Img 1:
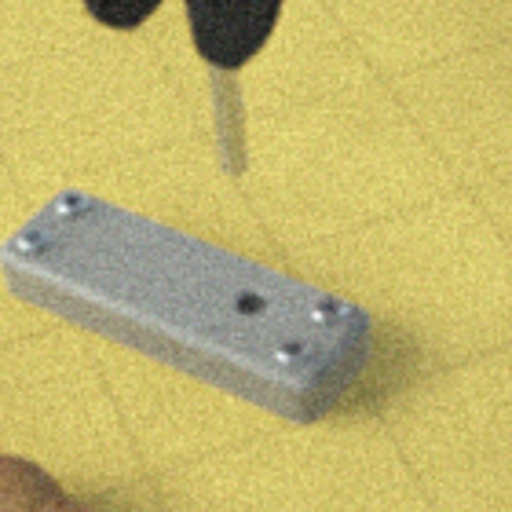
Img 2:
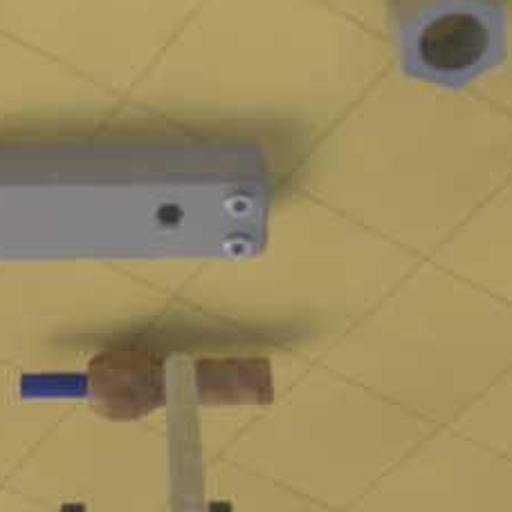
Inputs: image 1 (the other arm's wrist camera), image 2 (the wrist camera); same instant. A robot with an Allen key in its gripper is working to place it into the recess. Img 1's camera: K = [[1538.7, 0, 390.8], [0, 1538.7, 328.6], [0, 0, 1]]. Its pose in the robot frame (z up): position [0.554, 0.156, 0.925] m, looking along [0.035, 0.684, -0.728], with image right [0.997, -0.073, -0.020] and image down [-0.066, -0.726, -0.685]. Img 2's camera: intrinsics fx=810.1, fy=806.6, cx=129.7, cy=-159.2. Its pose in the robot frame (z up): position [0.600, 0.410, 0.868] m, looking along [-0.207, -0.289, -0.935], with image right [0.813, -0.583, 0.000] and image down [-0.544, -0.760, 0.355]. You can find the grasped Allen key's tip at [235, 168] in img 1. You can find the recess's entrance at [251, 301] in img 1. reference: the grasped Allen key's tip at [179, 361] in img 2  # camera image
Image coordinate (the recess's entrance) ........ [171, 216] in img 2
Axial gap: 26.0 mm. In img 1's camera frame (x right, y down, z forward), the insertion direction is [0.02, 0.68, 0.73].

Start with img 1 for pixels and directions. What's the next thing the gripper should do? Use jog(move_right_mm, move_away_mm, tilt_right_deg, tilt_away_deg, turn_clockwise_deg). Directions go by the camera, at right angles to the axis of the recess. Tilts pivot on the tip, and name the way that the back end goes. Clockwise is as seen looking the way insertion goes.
jog(0.0, 0.0, 0, 0, 0)
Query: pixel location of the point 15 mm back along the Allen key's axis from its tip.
[224, 80]
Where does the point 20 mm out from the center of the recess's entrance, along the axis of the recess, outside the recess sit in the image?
[239, 201]
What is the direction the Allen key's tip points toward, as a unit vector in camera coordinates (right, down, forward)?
[0.02, 0.68, 0.73]
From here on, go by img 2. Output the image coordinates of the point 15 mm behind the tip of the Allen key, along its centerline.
[186, 477]
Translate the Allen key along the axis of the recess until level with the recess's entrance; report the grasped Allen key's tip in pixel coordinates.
[171, 216]
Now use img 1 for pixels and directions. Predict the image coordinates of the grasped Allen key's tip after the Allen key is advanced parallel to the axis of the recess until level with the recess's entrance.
[251, 301]
